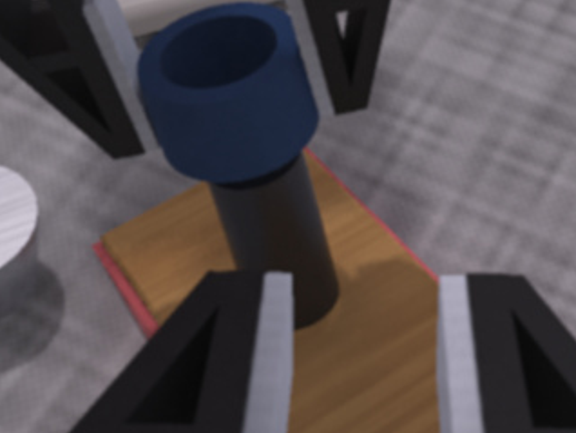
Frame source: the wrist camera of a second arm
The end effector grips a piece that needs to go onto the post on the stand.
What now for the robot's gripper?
It's lined up and straight, so push it straight on.
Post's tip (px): (252, 155)
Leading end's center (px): (241, 128)
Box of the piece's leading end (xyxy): [162, 79, 319, 183]
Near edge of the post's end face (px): (261, 186)
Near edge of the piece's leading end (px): (256, 178)
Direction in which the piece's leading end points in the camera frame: [0.17, 0.82, 0.55]
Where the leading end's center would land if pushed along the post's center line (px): (249, 156)
